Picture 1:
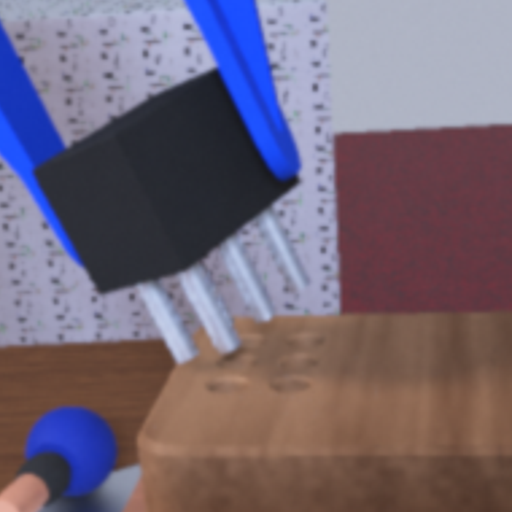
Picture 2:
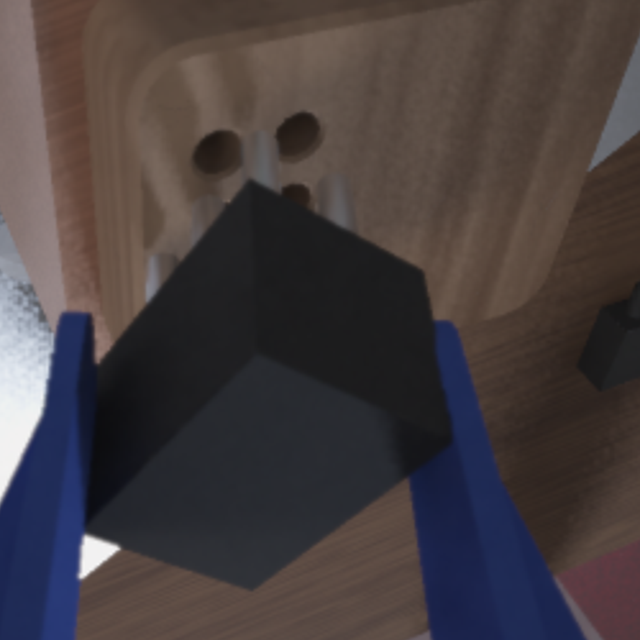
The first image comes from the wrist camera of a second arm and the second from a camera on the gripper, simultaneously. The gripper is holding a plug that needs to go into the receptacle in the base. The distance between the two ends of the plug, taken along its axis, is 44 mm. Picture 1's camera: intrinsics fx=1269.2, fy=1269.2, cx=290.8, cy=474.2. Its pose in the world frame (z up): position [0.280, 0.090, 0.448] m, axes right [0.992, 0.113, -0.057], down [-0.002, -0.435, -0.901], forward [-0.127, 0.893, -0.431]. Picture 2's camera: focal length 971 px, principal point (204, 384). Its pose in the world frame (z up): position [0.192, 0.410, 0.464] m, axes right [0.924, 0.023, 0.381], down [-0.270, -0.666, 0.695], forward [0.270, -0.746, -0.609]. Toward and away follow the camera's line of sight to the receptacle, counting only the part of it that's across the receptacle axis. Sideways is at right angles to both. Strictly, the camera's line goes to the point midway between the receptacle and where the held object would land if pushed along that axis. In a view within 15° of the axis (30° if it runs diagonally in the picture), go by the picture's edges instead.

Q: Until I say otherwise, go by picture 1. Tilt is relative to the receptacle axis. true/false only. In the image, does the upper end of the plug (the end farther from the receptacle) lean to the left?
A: true

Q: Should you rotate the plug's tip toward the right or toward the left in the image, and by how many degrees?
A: Toward the left, 23°

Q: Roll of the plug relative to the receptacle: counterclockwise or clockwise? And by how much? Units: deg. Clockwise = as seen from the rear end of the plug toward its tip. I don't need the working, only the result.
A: clockwise, 31°

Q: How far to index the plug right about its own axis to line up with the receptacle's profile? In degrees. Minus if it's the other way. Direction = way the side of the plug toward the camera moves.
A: 31

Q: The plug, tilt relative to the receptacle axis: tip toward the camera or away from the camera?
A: toward

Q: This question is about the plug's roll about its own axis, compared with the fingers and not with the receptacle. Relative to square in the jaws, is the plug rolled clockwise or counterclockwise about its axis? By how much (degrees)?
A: clockwise, 31°

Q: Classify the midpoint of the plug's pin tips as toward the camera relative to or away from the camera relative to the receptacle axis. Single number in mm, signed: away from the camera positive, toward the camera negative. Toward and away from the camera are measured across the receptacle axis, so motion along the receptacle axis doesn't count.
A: 4.9

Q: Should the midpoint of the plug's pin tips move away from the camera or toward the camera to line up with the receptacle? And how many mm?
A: toward, 4.9 mm

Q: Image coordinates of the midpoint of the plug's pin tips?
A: (245, 321)

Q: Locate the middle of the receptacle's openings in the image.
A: (268, 361)

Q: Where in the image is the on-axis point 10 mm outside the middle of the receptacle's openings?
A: (264, 312)

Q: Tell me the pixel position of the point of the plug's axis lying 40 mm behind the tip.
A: (147, 133)

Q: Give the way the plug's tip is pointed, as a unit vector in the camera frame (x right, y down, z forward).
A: [0.44, 0.82, 0.36]

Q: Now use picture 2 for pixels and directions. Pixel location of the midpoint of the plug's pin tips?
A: (245, 227)

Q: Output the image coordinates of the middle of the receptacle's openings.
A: (254, 215)

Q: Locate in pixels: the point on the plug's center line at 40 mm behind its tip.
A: (253, 460)

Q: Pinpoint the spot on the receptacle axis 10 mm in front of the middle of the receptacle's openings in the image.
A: (283, 256)

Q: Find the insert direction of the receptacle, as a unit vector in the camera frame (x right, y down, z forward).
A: [-0.38, -0.70, 0.61]

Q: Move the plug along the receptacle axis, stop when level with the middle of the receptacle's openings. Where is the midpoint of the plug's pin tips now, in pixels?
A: (226, 199)

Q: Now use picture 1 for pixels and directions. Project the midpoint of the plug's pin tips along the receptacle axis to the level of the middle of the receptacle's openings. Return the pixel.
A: (247, 354)

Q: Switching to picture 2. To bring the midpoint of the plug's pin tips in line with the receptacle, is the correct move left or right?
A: right

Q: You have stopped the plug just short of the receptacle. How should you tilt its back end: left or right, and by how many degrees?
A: Right, 20°
